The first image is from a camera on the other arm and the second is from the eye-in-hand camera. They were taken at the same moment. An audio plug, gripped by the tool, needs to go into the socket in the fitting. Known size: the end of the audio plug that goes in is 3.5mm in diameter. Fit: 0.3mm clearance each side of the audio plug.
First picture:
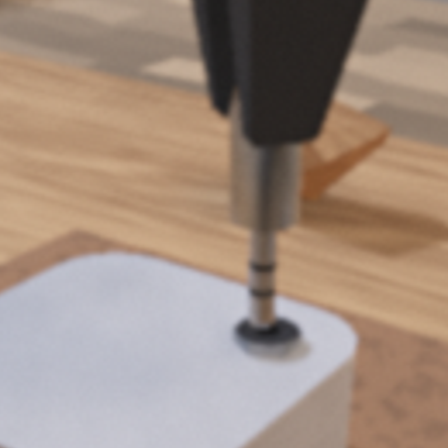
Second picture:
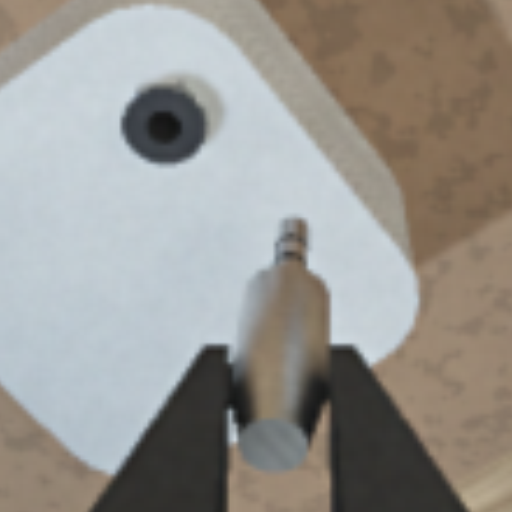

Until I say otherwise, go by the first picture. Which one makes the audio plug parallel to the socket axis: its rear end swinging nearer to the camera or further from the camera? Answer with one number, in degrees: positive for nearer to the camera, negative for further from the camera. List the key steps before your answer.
If it were straight, the audio plug would be seen about 63° from end-on
It's seen about 65° from end-on
Its rear end leans 65 - 63 = 2° further from the camera, so its tip points nearer to the camera
=> 2
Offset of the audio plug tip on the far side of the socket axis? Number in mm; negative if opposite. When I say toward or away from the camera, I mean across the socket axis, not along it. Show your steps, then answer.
The first picture: tip at [261, 322], socket at [267, 330]
The second picture: tip at [293, 227], socket at [164, 127]
Let g be the gap along the axis, d the offset away from the first picture's camera, and s the offset to the right in the first picture
s ≈ -0.9 mm
In the first picture it looks 0.9 mm out along the axis: 0.89 g + 0.46 d = 0.9
In the second picture it looks 16.2 mm across the axis (right is positive): -0.99 d + 0.14 s = 16.2
Solving: g = 9.5 mm, d = -16.5 mm
=> -16.5
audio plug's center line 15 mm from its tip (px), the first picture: [264, 212]
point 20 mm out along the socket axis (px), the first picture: [274, 200]
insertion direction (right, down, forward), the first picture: [-0.05, 0.87, 0.50]
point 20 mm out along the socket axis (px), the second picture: [141, 216]
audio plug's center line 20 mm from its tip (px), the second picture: [283, 339]
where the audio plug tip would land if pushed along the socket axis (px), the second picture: [294, 185]
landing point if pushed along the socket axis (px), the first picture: [258, 386]
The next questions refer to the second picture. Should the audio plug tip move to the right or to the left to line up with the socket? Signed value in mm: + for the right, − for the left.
-15.6
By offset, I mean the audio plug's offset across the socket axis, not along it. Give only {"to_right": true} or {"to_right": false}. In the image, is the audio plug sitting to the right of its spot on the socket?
{"to_right": true}
